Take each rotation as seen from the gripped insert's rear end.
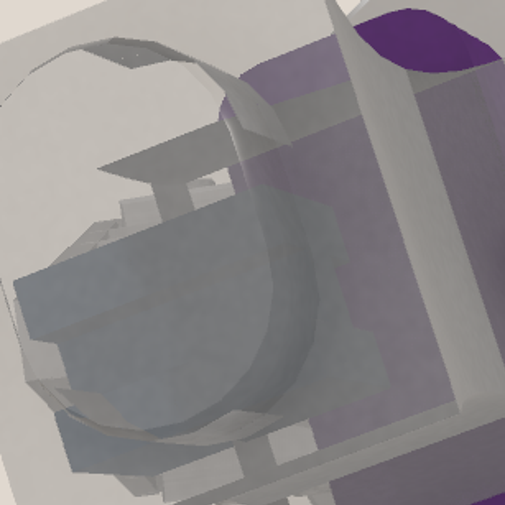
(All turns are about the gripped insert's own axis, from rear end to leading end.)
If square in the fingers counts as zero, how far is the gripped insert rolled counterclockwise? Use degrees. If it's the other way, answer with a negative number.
-12
